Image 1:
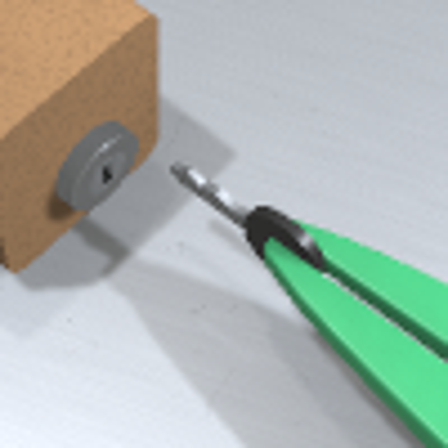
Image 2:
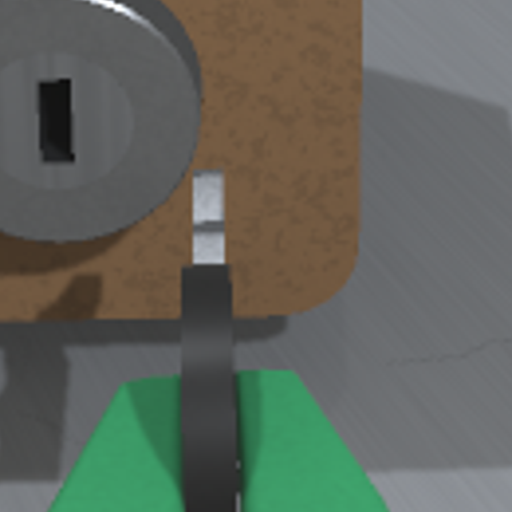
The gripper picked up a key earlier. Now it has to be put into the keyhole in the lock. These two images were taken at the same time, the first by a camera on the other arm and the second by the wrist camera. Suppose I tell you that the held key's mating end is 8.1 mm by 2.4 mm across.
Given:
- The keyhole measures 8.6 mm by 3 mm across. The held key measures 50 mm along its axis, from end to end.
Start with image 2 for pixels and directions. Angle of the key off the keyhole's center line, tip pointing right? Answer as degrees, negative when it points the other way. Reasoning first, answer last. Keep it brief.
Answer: Tip at [208, 181]
30 mm back along its center line: [211, 381]
If it were straight, that would be at [196, 381]
The difference has a component of 14.4 px right
At about 13.6 px/mm, that's 14.4 / 13.6 = 1.1 mm
Its tail end leans asin(1.1 / 30) = 2° that way, so its tip points left
Answer: -2
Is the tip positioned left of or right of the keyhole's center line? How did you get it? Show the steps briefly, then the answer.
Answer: Tip at [208, 181], keyhole at [55, 121]
Gap along the axis ≈ 11.7 mm
Pushed straight in, it lands at [212, 118]
Its miss has a component of 154.7 px right
Scale that way ≈ 11.03 px/mm
Offset = 154.7 / 11.03 = 14.0 mm
Answer: right
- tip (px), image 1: [173, 165]
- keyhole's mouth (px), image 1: [106, 173]
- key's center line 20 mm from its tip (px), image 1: [230, 207]
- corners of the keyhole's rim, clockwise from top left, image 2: [36, 79], [70, 79], [74, 162], [41, 163]
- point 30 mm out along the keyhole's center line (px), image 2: [18, 301]
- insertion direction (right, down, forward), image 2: [-0.10, -0.40, 0.91]
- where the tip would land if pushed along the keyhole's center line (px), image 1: [142, 141]
